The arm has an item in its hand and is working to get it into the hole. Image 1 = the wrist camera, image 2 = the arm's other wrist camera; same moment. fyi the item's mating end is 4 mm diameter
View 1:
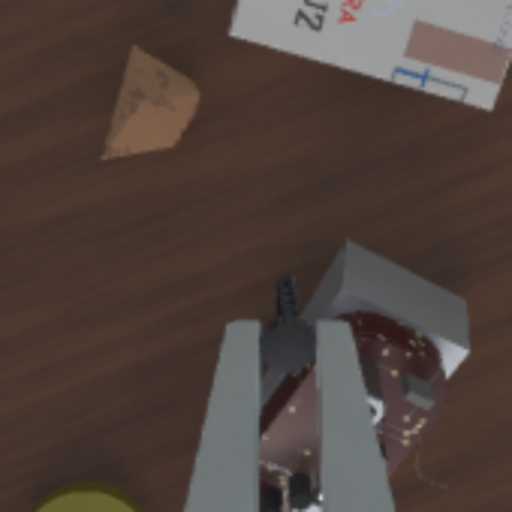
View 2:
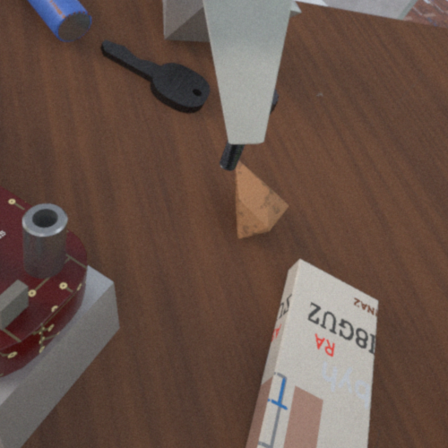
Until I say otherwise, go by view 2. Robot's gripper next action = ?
Tilt the item's tail end 3° to the left, pivoting on its tip. Move the item 35 mm to the left and 17 mm toward the viewer. Then guide it straight in.
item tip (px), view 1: (286, 284)
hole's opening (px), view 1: (365, 412)
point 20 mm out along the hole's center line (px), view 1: (372, 482)
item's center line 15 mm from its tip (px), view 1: (287, 327)
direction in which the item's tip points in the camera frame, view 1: [-0.01, -0.42, 0.91]
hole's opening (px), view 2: (45, 218)
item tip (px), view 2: (227, 165)
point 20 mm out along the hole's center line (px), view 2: (46, 141)
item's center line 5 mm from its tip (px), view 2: (233, 149)
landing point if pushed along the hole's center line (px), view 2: (222, 183)
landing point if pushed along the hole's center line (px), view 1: (286, 267)
